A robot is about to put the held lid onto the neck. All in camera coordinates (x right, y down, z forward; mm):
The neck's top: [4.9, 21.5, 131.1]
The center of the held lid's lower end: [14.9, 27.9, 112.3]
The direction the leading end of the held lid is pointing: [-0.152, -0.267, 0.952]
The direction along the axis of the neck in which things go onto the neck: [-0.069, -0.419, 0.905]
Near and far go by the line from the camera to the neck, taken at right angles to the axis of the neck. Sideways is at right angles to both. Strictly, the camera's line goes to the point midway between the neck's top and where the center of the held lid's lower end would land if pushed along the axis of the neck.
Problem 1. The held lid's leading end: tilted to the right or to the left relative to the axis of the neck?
Left

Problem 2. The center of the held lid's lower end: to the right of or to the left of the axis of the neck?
Right

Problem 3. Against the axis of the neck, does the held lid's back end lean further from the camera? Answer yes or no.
No
